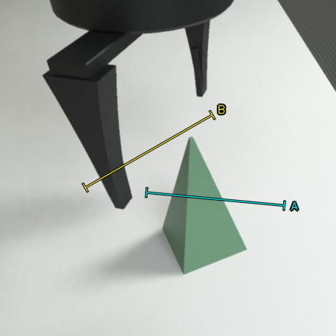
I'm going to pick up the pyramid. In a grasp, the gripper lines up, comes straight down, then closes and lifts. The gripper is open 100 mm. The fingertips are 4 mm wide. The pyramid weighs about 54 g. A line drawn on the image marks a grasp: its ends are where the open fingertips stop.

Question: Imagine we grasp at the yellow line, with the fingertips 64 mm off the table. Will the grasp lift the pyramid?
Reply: No
